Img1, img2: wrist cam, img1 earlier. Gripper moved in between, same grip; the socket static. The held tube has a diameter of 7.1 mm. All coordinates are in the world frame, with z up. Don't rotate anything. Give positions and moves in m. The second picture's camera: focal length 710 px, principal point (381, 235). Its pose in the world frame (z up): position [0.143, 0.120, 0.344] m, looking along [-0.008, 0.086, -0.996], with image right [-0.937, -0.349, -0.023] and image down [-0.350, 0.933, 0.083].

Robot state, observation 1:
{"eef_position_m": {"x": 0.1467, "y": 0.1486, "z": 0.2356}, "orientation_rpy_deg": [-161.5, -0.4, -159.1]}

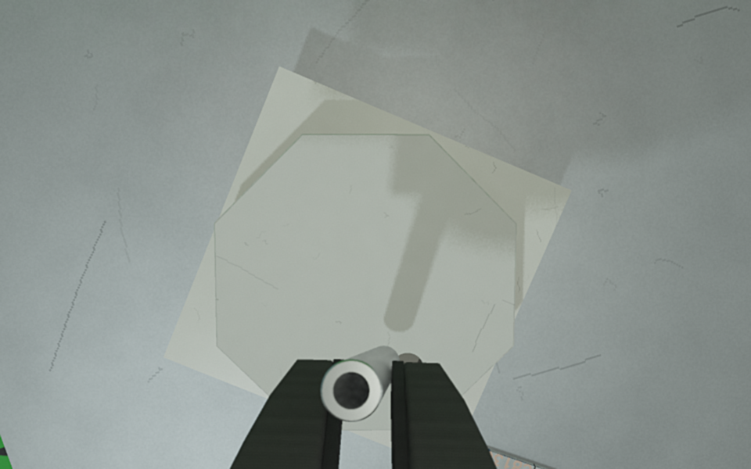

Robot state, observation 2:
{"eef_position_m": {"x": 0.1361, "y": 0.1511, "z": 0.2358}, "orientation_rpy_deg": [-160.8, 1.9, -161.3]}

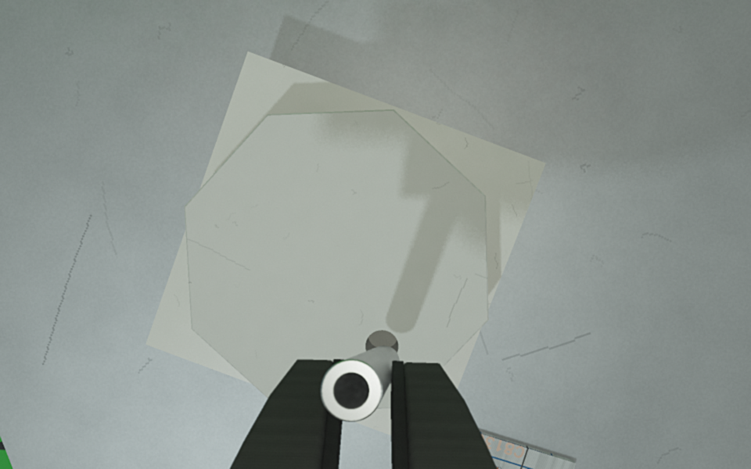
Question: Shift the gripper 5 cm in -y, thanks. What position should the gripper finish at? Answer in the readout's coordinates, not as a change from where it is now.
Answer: {"x": 0.1361, "y": 0.1011, "z": 0.2358}
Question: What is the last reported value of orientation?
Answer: [-160.8, 1.9, -161.3]
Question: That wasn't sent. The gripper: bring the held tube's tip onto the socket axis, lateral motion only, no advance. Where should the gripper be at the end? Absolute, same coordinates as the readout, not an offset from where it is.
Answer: {"x": 0.1368, "y": 0.1513, "z": 0.2358}
